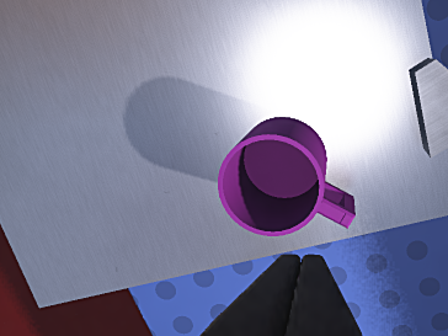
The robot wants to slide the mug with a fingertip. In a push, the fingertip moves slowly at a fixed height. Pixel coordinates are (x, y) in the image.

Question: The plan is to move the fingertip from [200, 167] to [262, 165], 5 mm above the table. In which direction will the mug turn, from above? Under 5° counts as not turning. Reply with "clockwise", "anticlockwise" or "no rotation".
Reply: no rotation
